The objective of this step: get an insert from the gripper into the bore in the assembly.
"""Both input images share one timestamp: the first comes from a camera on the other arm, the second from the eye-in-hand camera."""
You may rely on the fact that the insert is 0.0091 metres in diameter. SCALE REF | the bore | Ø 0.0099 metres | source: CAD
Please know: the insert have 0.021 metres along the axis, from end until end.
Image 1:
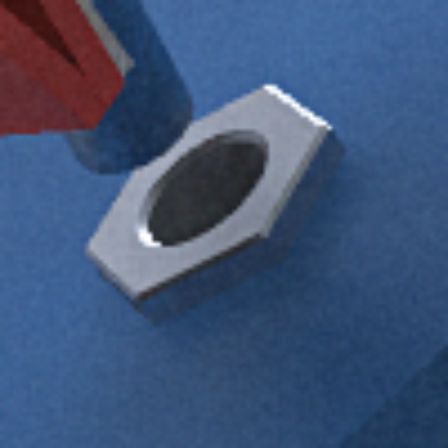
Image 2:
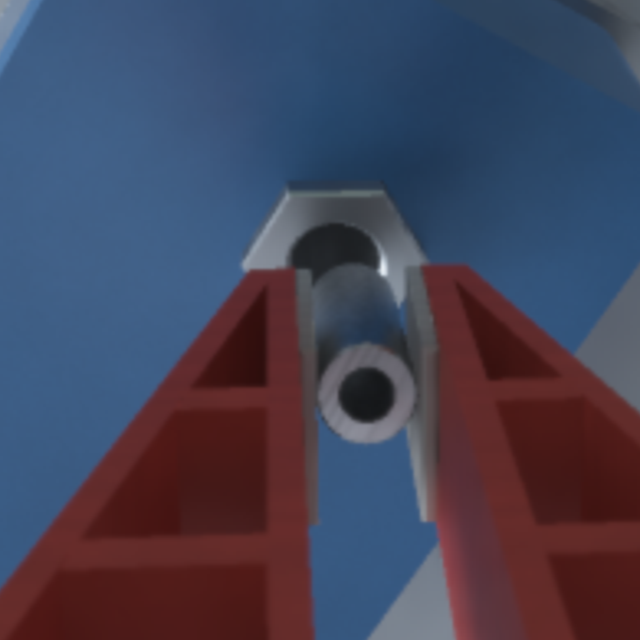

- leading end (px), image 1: (132, 126)
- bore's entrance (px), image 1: (202, 187)
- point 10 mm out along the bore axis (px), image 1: (121, 85)
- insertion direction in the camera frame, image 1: [0.57, 0.76, 0.31]
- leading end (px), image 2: (352, 306)
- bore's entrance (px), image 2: (335, 266)
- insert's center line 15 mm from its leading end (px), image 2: (362, 367)
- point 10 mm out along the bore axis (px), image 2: (340, 321)
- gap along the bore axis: 7.4 mm
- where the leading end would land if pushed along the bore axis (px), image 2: (347, 266)
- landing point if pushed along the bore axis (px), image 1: (193, 201)
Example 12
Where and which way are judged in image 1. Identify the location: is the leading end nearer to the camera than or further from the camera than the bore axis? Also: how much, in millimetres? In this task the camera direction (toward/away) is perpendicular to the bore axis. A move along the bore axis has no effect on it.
nearer, 0.8 mm
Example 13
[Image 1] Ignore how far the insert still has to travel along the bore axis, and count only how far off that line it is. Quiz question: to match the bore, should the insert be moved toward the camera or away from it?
Away from it
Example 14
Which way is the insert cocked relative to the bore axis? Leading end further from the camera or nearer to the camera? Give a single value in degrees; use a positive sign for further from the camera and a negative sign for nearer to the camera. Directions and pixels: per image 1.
+10
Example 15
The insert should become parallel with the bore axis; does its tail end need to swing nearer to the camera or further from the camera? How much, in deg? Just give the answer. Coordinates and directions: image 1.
further, 10°
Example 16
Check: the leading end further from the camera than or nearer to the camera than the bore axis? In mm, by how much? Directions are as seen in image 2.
further, 0.2 mm
